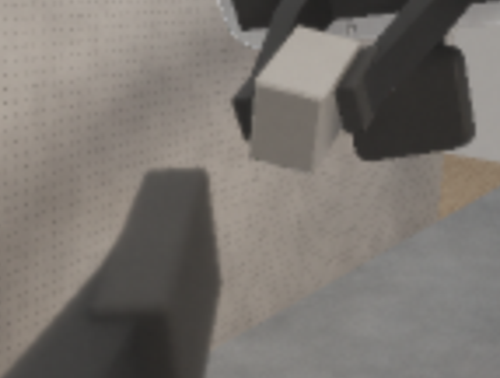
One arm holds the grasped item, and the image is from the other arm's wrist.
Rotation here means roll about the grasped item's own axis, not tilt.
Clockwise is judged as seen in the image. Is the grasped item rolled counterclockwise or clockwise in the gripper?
clockwise
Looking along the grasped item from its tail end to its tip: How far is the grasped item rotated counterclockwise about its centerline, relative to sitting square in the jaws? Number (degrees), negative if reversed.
22
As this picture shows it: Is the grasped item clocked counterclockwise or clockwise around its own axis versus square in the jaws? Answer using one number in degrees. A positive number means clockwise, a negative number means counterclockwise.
22
